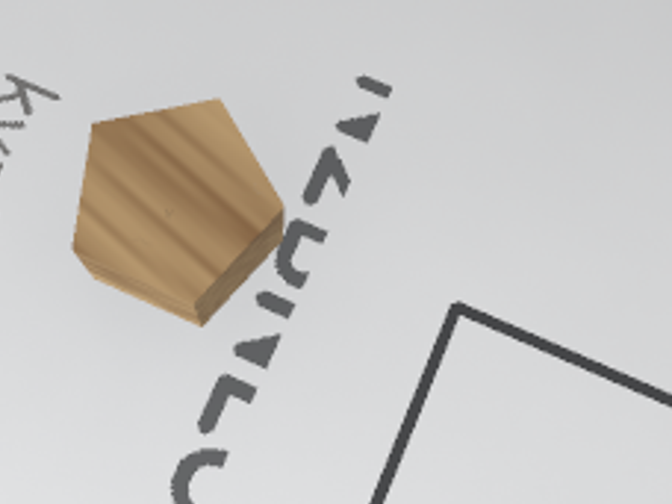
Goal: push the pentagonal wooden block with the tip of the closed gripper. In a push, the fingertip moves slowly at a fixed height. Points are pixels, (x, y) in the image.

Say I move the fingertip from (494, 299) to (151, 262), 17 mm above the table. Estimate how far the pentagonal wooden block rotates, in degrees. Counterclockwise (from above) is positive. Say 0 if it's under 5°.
-39

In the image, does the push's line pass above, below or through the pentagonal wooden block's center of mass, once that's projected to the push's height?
Below it

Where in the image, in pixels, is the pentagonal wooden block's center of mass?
(178, 213)

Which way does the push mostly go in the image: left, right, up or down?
left
